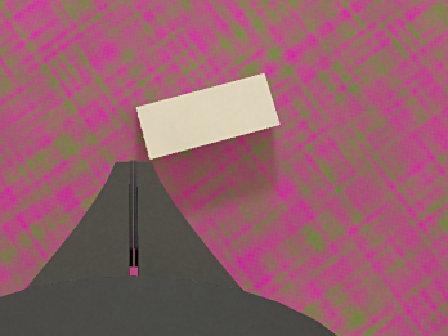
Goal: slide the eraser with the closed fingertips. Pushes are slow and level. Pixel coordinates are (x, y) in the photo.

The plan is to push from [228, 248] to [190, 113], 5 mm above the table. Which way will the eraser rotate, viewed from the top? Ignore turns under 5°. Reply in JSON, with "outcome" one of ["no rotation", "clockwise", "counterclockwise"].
{"outcome": "clockwise"}
